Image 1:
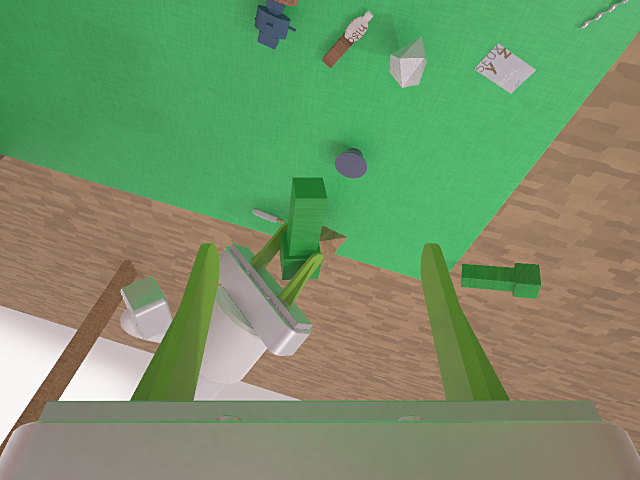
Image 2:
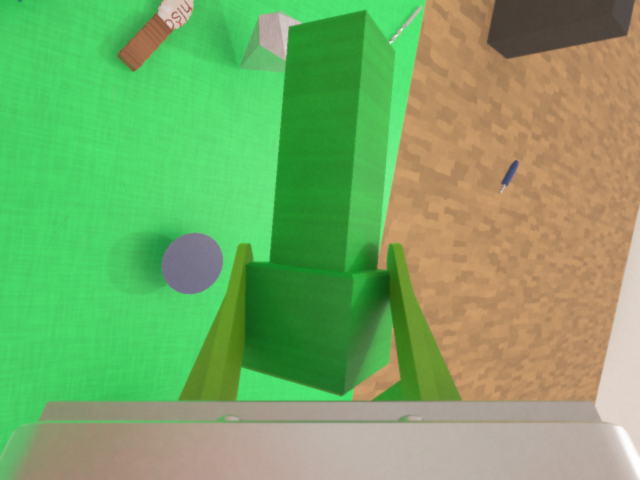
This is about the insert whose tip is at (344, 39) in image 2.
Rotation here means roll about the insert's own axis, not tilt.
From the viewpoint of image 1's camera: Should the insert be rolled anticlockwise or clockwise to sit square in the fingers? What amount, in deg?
29 degrees anticlockwise

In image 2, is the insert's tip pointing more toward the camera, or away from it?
away

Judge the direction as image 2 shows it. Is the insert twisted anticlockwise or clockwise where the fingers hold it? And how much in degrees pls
29 degrees anticlockwise

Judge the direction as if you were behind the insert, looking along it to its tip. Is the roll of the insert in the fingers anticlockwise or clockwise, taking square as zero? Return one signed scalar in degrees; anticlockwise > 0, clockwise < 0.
29

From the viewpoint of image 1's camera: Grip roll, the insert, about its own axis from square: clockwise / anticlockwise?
clockwise
